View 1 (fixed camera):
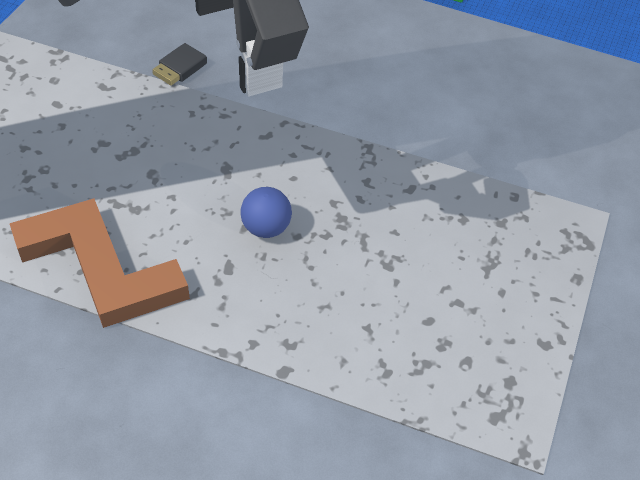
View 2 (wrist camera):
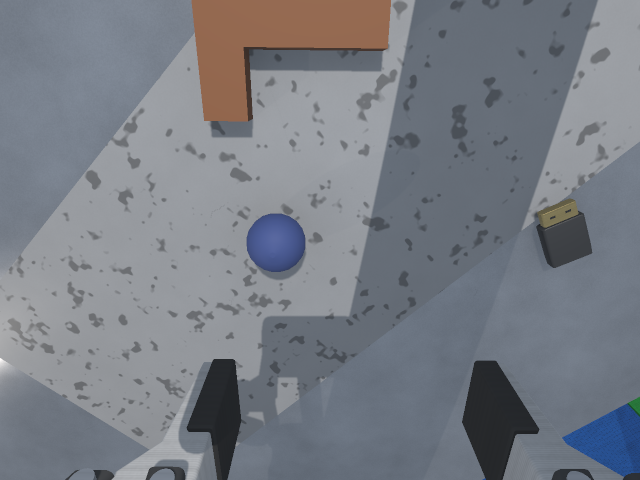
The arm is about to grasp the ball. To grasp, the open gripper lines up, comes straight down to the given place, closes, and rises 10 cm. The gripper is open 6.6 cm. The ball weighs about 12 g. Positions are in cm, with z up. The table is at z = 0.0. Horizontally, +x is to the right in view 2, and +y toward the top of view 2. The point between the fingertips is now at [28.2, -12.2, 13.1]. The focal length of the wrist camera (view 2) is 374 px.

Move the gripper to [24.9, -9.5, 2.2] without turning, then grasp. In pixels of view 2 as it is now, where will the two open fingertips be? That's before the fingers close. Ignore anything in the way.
[214, 194] and [339, 195]

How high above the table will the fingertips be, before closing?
2.2 cm

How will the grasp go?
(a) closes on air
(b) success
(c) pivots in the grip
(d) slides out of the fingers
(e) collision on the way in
a
